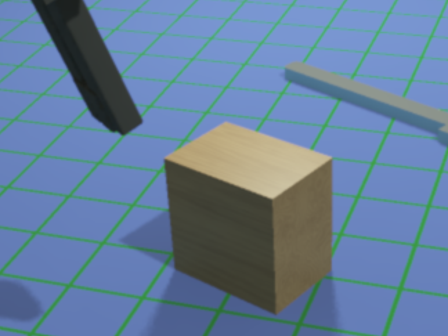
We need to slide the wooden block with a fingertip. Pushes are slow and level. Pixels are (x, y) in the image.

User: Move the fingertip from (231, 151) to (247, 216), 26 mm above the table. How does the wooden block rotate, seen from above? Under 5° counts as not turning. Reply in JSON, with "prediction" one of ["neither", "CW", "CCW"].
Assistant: {"prediction": "CCW"}
